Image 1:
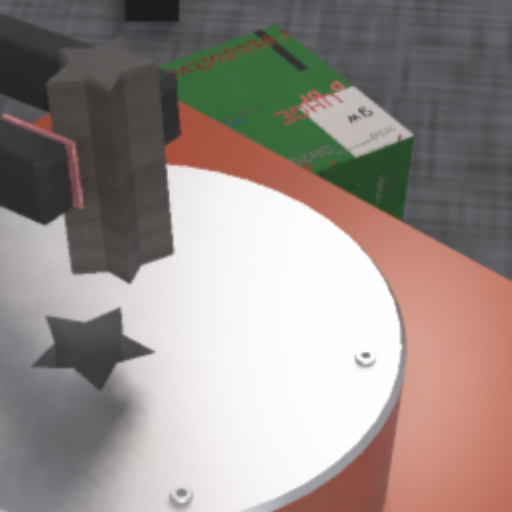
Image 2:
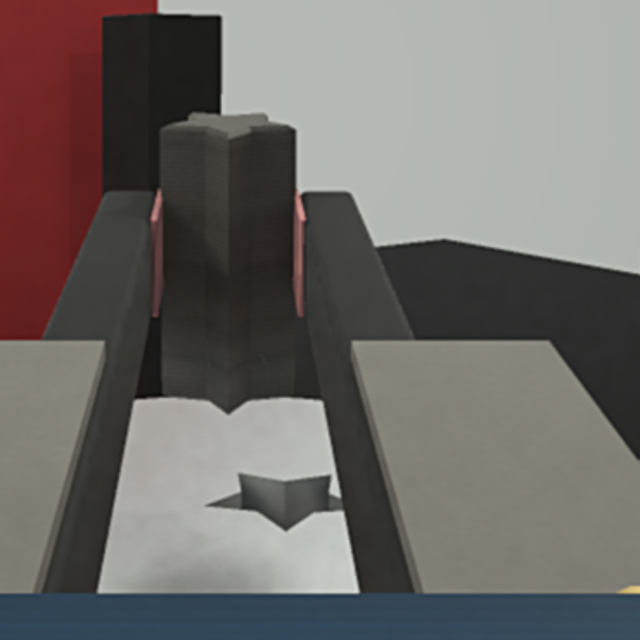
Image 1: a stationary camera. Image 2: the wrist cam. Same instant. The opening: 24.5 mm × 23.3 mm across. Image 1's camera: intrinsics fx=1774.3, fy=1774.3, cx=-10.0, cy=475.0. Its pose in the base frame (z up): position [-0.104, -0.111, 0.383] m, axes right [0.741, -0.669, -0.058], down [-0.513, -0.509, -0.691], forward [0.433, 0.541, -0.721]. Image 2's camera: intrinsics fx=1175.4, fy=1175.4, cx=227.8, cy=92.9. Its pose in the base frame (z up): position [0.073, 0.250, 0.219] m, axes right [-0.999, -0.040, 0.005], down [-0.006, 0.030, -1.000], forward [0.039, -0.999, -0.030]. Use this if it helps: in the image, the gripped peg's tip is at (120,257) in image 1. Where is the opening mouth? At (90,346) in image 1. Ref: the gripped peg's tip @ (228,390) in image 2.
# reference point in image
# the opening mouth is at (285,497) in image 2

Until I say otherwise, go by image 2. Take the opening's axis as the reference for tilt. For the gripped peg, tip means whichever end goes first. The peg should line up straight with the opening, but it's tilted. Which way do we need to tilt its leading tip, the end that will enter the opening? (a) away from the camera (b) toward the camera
b
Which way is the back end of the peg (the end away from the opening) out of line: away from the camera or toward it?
Toward it
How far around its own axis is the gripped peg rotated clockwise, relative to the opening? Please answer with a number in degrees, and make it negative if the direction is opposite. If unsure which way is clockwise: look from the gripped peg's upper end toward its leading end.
-2
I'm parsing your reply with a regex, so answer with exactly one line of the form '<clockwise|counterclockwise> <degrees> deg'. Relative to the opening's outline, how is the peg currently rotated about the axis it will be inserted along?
counterclockwise 2 deg
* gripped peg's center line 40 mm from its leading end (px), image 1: (98,66)
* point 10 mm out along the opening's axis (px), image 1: (89,306)
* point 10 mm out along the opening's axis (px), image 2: (285,432)
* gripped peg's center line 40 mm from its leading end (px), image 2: (228,128)
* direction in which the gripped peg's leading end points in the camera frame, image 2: [0.00, 0.99, 0.15]
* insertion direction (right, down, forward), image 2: [-0.01, 1.00, 0.03]
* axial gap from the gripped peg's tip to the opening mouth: 16.4 mm
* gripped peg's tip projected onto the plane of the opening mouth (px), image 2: (227,497)
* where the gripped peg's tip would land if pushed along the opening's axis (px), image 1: (120,323)
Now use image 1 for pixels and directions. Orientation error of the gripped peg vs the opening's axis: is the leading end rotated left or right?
right
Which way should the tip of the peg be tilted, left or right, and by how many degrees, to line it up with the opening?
Left, 5 degrees
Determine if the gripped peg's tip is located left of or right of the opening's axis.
right
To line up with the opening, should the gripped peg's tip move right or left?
left
